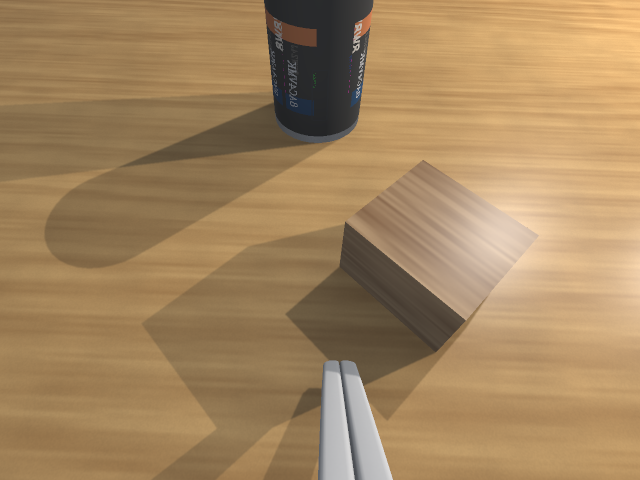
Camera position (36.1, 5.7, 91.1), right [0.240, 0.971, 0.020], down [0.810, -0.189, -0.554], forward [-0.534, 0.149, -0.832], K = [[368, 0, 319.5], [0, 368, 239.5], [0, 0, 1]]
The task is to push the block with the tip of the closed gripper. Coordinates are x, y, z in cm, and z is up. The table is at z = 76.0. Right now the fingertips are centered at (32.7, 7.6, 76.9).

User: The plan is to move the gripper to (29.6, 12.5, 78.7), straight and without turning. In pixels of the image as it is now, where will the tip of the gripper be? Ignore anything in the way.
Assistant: (438, 247)

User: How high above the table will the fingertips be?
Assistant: 2.7 cm

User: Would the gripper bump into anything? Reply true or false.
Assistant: true
